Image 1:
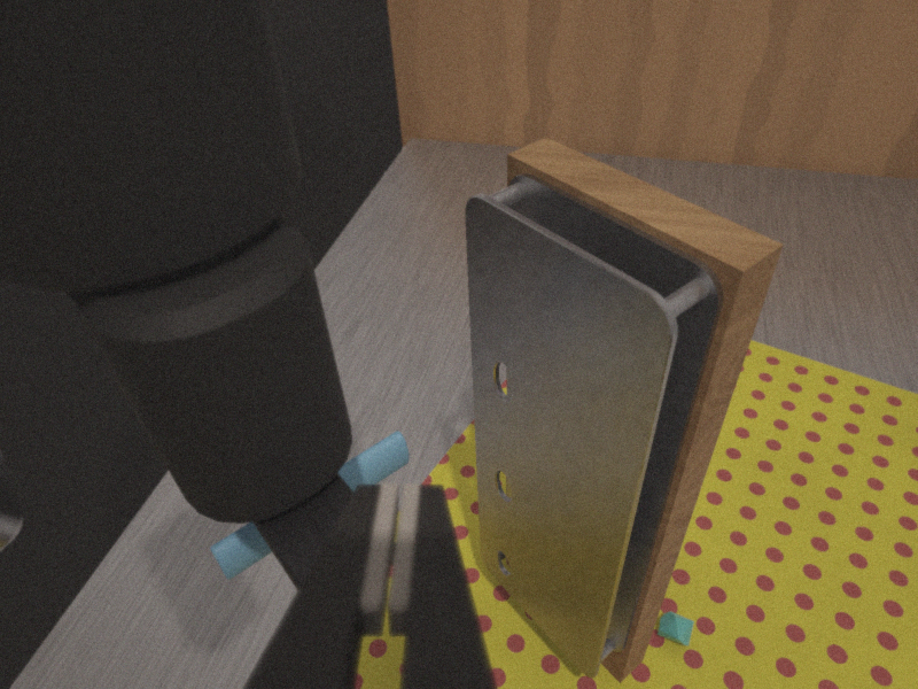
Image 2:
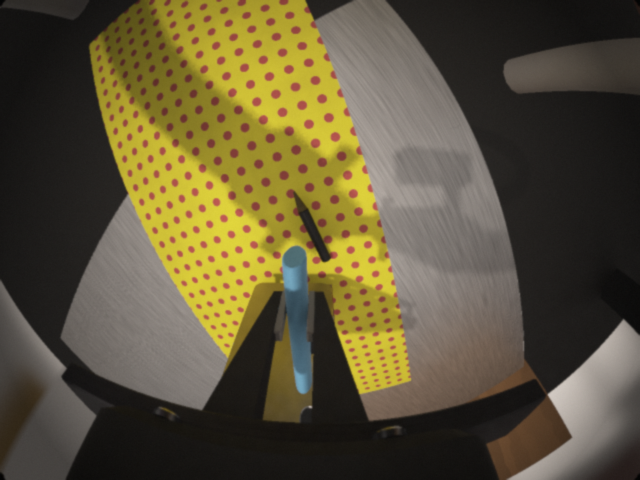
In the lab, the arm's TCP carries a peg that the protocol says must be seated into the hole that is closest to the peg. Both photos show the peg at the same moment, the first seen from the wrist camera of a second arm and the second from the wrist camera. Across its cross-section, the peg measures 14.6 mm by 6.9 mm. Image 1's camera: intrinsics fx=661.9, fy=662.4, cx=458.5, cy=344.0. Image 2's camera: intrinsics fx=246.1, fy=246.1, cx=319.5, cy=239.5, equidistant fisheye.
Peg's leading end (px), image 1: (403, 446)
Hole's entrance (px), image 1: (503, 382)
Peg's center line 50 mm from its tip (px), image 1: (254, 542)
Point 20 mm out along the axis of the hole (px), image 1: (456, 411)
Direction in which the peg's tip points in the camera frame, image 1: [0.78, -0.45, 0.44]
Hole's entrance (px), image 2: (308, 419)
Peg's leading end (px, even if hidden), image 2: (304, 380)
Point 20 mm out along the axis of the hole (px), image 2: (307, 403)
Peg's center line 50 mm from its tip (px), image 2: (296, 285)
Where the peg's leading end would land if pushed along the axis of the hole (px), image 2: (307, 419)
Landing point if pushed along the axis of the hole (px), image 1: (504, 383)
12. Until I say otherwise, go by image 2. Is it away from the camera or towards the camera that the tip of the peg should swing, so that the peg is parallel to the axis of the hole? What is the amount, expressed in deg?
0°
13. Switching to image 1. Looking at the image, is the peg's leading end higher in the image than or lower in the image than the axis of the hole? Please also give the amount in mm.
Lower, 0.4 mm
